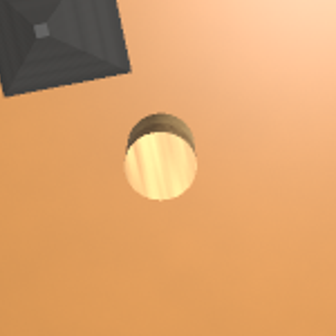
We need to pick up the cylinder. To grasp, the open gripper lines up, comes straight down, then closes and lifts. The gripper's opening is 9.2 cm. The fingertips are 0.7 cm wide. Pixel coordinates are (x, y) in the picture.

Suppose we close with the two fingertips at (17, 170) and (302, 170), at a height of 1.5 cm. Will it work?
Yes.
